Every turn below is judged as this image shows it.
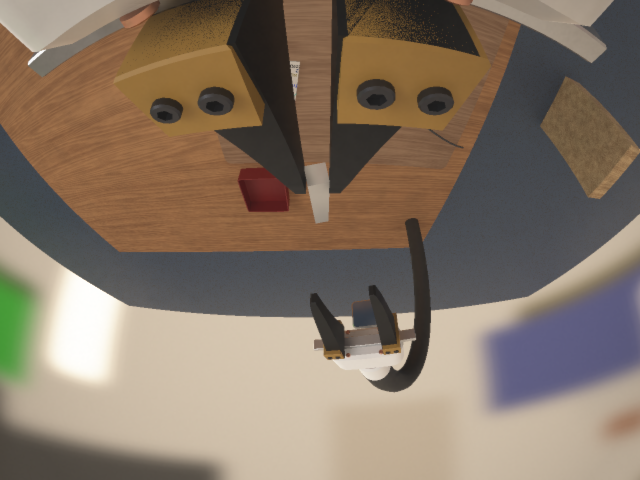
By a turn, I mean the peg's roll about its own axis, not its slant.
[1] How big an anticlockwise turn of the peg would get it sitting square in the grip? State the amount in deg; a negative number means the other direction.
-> -11.4
